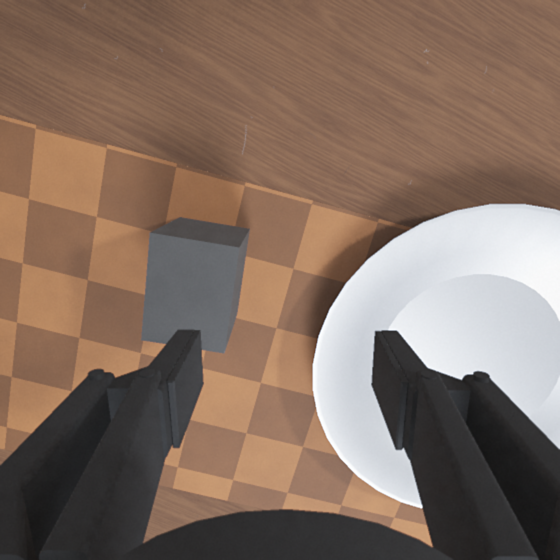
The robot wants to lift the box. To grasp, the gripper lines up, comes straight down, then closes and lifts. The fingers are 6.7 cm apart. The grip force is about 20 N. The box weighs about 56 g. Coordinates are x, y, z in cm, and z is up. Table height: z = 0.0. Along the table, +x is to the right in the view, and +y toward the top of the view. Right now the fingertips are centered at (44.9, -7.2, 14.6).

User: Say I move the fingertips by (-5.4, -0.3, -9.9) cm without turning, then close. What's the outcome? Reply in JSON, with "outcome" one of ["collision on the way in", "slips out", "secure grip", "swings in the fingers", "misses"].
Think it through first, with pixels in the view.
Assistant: Open fingertips: (147, 289) and (253, 290)
Their height above the table: 4.7 cm
Way in: clear.
The fingers overlap it by 2.0 cm from their tips.
Width at the pads: 5.3 cm
Once gripped, the pads press on it about 5° from head-on.
Weight: about 56 g
Center of mass: (200, 279), 0.3 cm horizontally from the middle of where it's gripped
The pads can hold that.
Answer: {"outcome": "secure grip"}

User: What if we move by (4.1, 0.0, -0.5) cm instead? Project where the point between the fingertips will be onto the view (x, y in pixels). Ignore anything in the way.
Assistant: (390, 353)

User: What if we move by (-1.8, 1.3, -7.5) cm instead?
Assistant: (254, 275)

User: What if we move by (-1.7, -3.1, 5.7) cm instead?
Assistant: (225, 548)

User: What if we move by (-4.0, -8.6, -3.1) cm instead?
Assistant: (209, 479)
